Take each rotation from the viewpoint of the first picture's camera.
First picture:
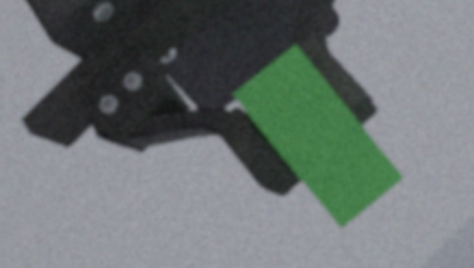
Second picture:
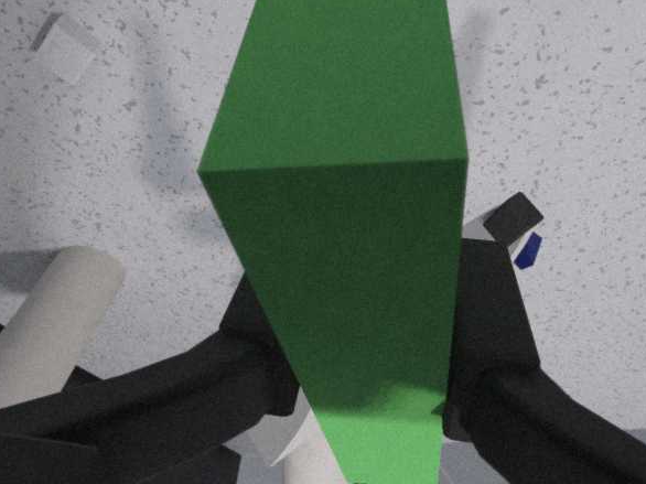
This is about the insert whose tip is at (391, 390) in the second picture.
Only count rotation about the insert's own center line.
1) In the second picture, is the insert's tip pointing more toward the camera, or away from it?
away

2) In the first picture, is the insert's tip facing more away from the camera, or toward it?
toward

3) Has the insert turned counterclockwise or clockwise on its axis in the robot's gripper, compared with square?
clockwise
